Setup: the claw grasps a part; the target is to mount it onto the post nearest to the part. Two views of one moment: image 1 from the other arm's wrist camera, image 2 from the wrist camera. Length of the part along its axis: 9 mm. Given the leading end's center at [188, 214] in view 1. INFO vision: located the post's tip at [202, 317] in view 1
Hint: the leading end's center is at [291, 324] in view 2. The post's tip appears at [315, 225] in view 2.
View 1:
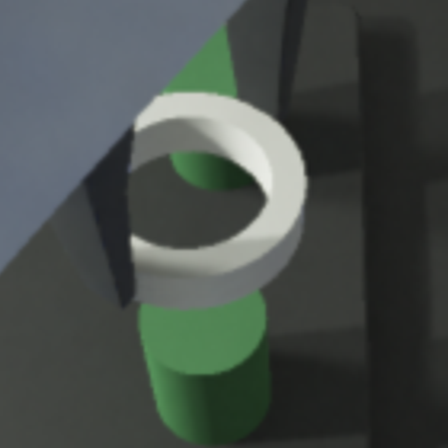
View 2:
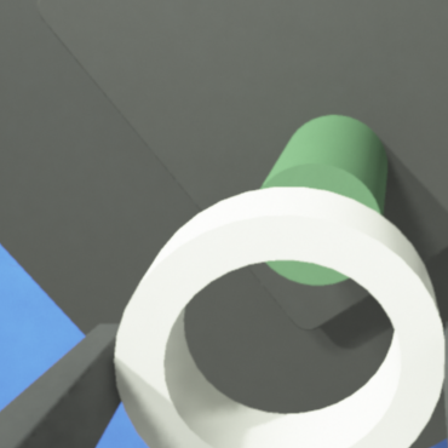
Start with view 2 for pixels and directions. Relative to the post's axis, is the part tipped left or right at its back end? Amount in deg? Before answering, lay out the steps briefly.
Leading end at [291, 324]
10 mm back along its center line: [283, 373]
If it were straight, that would be at [275, 375]
The difference has a component of 6.8 px right
At about 9.02 px/mm, that's 6.8 / 9.02 = 0.8 mm
Its back end leans asin(0.8 / 10) = 5° that way, so its leading end points left
=> Right, 5 degrees
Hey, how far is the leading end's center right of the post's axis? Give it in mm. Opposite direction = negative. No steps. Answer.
1.0
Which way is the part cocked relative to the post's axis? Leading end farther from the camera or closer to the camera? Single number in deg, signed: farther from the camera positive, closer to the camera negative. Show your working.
If it were straight, the part would be seen about 34° from end-on
It's seen about 32° from end-on
Its back end leans 34 - 32 = 2° closer to the camera, so its leading end points farther from the camera
=> 2
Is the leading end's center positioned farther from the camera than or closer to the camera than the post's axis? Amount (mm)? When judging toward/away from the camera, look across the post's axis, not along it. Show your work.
View 2: leading end at [291, 324], post at [315, 225]
View 1: leading end at [188, 214], post at [202, 317]
Let g be the gap along the axis, d the offset away from view 2's camera, and s the offset to the right in view 2
s ≈ 1.0 mm
In view 2 it looks 12.5 mm out along the axis: 0.43 g + 0.9 d - 0.01 s = 12.5
In view 1 it looks 16.6 mm out along the axis: 0.48 g - 0.78 d + 0.41 s = 16.6
Solving: g = 31.7 mm, d = -1.2 mm
=> Closer, 1.2 mm
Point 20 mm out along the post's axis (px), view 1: [194, 260]
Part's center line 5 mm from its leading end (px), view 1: [187, 195]
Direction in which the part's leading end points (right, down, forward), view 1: [0.01, 0.54, 0.84]
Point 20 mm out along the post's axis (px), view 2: [296, 284]
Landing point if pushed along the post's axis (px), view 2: [323, 220]
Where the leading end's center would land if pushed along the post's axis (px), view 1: [202, 308]
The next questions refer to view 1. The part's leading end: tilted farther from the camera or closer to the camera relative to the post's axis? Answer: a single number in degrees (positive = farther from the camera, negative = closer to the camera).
-4
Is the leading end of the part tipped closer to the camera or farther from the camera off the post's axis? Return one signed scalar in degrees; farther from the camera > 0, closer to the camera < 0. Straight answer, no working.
-4
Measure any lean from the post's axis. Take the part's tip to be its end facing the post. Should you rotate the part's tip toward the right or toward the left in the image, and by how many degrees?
Toward the right, 3°
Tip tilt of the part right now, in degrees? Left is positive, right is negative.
+3°
